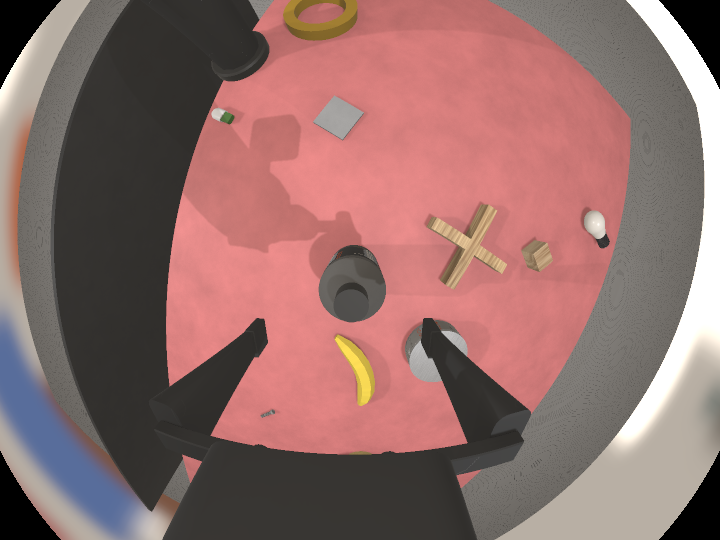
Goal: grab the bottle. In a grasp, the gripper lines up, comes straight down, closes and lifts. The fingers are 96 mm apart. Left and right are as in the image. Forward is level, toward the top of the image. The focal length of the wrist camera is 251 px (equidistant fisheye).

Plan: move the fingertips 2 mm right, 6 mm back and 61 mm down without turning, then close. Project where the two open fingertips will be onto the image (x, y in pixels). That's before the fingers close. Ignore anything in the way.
(293, 305) and (406, 304)

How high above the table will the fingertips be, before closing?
122 mm

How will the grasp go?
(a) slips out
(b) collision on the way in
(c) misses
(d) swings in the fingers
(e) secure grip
e

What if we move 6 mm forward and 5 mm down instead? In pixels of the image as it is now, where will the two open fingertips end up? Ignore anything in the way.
(267, 319) and (420, 319)

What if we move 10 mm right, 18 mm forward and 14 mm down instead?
(284, 296) and (433, 295)

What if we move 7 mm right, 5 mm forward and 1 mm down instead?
(277, 323) and (433, 322)

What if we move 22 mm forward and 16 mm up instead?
(251, 307) and (432, 307)
